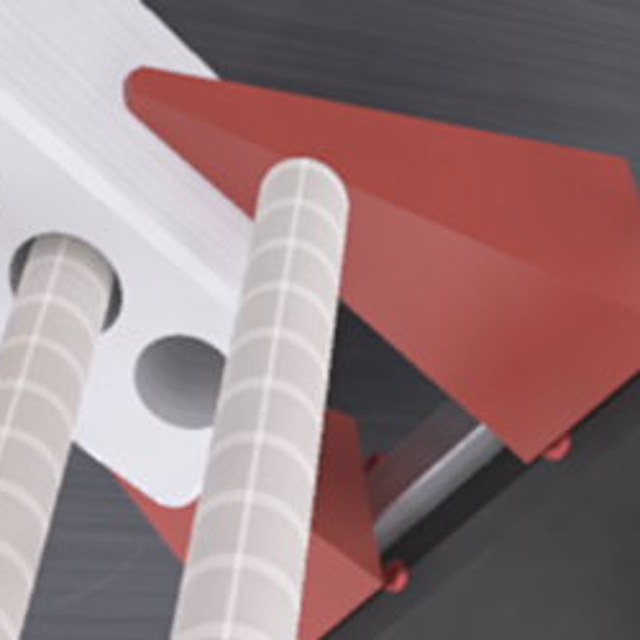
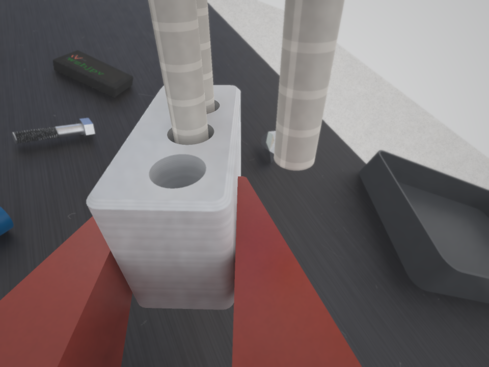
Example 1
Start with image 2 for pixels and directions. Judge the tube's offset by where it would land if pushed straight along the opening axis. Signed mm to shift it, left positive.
26.4 mm

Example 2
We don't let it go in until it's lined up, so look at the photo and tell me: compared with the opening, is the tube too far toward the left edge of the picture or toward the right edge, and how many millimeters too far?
Toward the right edge, 26.4 mm

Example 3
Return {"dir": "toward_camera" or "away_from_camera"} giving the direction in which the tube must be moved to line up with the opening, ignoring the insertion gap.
{"dir": "toward_camera"}

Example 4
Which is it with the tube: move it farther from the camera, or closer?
Move it closer to the camera, 2.8 mm.
